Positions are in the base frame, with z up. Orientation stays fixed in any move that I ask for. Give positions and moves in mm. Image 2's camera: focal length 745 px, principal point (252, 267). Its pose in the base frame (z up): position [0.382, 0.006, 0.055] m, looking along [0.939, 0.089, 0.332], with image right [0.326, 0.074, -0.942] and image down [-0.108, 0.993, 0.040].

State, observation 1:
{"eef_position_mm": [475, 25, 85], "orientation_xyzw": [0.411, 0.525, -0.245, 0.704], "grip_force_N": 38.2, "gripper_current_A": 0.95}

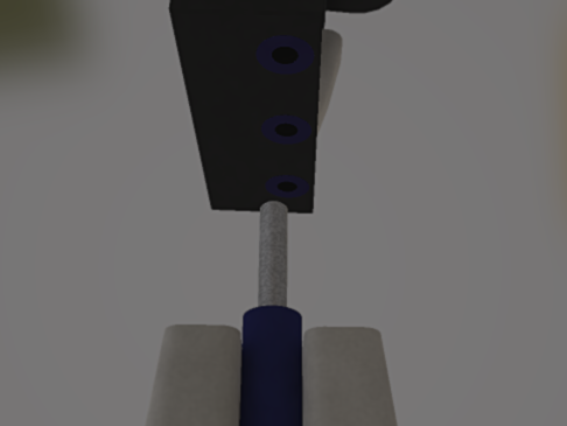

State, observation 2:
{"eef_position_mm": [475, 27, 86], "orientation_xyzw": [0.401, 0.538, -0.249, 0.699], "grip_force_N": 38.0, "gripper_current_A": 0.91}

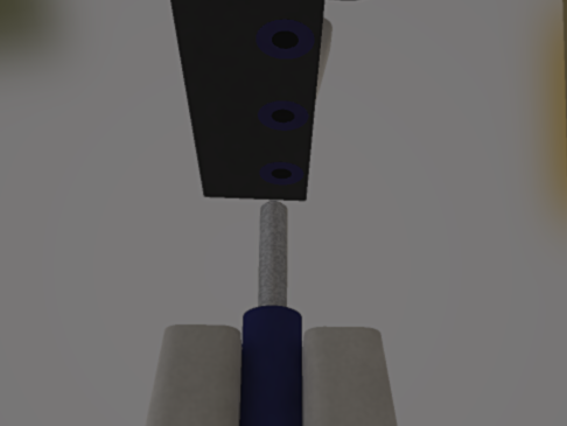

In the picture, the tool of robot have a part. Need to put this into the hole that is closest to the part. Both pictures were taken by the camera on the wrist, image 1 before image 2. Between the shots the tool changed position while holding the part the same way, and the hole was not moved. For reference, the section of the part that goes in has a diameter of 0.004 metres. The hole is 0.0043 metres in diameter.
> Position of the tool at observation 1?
[475, 25, 85]

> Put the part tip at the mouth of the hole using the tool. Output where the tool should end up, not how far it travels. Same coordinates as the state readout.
[487, 1, 86]
